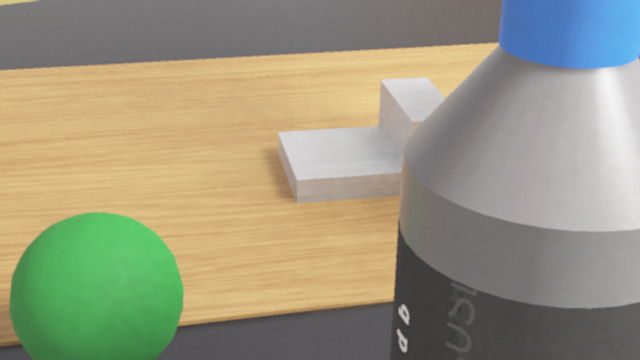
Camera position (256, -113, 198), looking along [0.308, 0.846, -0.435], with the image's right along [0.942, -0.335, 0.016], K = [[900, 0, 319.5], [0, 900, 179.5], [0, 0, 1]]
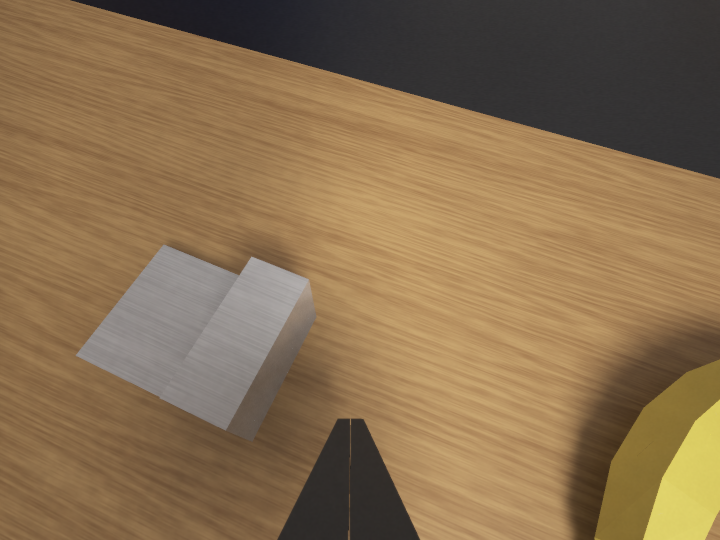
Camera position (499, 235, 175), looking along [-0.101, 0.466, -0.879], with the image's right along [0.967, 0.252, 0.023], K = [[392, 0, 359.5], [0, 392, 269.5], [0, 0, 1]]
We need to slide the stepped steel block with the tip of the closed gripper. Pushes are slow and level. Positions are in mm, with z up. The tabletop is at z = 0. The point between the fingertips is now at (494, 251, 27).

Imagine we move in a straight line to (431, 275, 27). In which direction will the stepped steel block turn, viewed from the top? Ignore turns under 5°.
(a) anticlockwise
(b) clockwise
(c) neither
c

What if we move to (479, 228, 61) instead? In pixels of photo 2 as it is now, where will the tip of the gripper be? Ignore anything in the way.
(267, 489)

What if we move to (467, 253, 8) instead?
(285, 412)

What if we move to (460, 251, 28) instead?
(257, 401)
